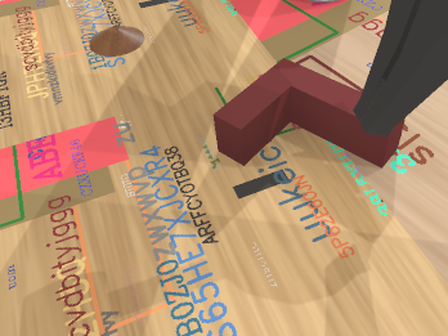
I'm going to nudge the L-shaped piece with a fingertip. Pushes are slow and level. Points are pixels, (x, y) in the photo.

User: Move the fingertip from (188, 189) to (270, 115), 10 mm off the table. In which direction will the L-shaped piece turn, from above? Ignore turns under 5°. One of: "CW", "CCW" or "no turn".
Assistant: CW
